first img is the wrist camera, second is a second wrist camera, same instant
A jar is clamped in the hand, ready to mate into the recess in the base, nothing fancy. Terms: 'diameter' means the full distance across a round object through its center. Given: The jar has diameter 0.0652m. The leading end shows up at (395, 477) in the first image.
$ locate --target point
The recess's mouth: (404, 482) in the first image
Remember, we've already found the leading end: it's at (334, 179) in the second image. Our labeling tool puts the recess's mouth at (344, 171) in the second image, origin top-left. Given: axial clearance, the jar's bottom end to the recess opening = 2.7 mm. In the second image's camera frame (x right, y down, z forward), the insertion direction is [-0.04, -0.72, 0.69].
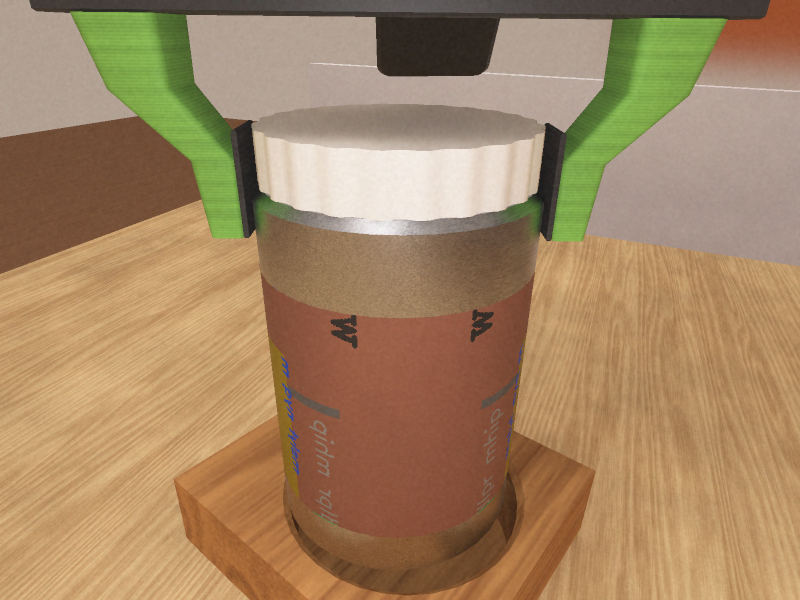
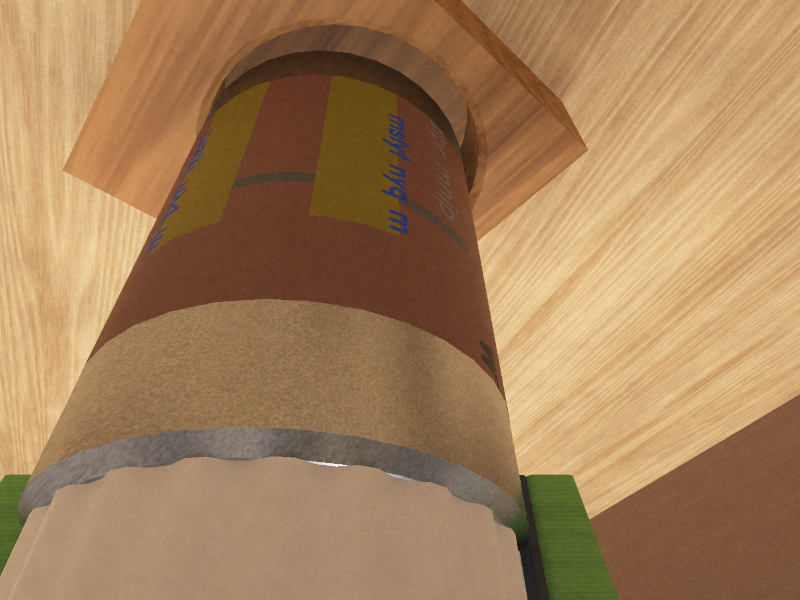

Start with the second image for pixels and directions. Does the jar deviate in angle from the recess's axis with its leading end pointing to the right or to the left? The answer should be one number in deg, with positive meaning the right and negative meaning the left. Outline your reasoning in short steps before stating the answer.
Leading end at (334, 179)
50 mm back along its center line: (315, 328)
If it were straight, that would be at (320, 328)
The difference has a component of 5.3 px to the left
At about 5.35 px/mm, that's 5.3 / 5.35 = 1.0 mm
Its rear end leans asin(1.0 / 50) = 1° that way, so its leading end points to the right
So: 1
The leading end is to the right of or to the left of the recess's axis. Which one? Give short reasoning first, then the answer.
Leading end at (334, 179), recess at (344, 171)
Gap along the axis ≈ 2.7 mm
Pushed straight in, it lands at (334, 173)
Its miss has a component of 9.7 px to the left
Scale that way ≈ 3.92 px/mm
Offset = 9.7 / 3.92 = 2.5 mm
So: left
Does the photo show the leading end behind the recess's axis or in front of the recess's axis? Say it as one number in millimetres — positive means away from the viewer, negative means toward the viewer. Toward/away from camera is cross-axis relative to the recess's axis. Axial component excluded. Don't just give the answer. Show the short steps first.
The second image: leading end at (334, 179), recess at (344, 171)
The first image: leading end at (395, 477), recess at (404, 482)
Let g be the gap along the axis, d the offset away from the second image's camera, and s the offset to the right in the second image
s ≈ -2.5 mm
In the second image it looks 2.3 mm out along the axis: 0.54 g + 0.84 d + 0.01 s = 2.3
In the first image it looks 1.3 mm out along the axis: 0.7 g - 0.72 d - 0.05 s = 1.3
Solving: g = 2.7 mm, d = 1.0 mm
So: 1.0
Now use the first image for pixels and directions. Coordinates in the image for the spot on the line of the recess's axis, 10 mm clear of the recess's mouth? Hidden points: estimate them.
(405, 458)
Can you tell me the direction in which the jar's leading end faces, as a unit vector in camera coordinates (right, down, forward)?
[-0.01, 0.89, 0.46]
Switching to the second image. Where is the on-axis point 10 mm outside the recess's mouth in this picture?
(343, 193)
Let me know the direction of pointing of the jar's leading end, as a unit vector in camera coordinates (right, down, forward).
[-0.02, -0.72, 0.69]
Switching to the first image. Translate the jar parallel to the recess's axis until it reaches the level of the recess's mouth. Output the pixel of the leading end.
(395, 484)
